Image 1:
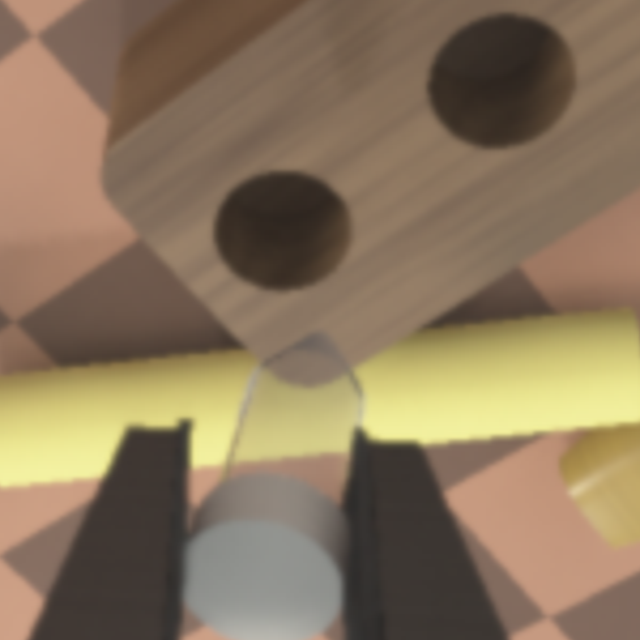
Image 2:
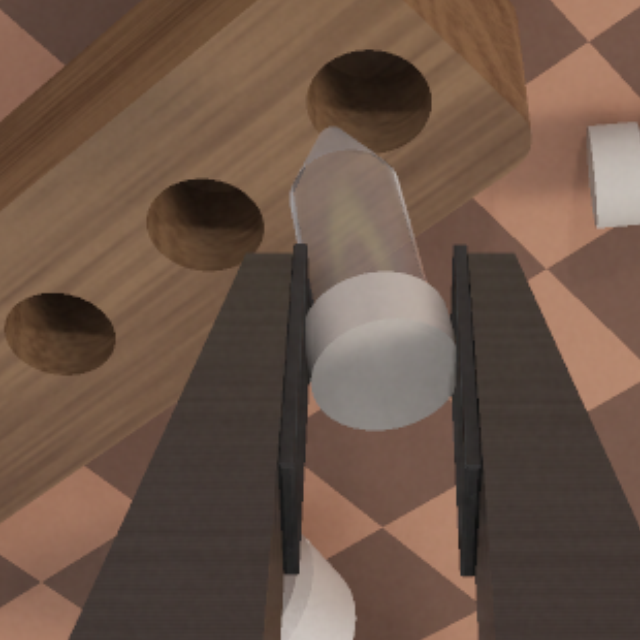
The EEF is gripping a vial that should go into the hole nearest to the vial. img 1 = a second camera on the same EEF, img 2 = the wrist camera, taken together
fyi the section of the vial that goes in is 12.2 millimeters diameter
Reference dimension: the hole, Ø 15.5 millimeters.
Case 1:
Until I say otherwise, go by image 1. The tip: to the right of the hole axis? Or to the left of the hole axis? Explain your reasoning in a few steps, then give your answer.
Tip at (319, 343), hole at (282, 232)
Gap along the axis ≈ 14.3 mm
Pushed straight in, it lands at (316, 272)
Its miss has a component of 32.8 px to the right
Scale that way ≈ 8.98 px/mm
Offset = 32.8 / 8.98 = 3.7 mm
Answer: right
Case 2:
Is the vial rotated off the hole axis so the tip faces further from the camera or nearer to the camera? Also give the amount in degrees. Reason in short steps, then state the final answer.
If it were straight, the vial would be seen about 34° from end-on
It's seen about 33° from end-on
Its rear end leans 34 - 33 = 1° nearer to the camera, so its tip points further from the camera
Answer: 1° further
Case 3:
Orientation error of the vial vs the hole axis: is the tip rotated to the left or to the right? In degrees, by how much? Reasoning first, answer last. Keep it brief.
Tip at (319, 343)
30 mm back along its center line: (276, 516)
If it were straight, that would be at (327, 522)
The difference has a component of 50.3 px to the left
At about 10.83 px/mm, that's 50.3 / 10.83 = 4.6 mm
Its rear end leans asin(4.6 / 30) = 9° that way, so its tip points to the right
Answer: 9° right
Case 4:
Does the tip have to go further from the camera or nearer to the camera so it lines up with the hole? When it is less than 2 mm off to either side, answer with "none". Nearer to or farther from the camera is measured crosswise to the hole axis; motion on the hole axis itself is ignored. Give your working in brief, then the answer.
Image 1: tip at (319, 343), hole at (282, 232)
Image 2: tip at (331, 137), hole at (369, 103)
Let g be the gap along the axis, d the offset away from image 1's camera, and s the offset to the right in image 1
s ≈ 3.7 mm
In image 1 it looks 11.7 mm out along the axis: 0.5 g + 0.87 d - 0.02 s = 11.7
In image 2 it looks 4.0 mm out along the axis: 0.56 g - 0.82 d + 0.09 s = 4.0
Solving: g = 14.3 mm, d = 5.3 mm
Answer: nearer
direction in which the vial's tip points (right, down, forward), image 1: [0.18, -0.57, 0.80]
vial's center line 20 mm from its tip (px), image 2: (356, 246)
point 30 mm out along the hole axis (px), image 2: (367, 258)
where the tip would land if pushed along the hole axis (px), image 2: (334, 69)
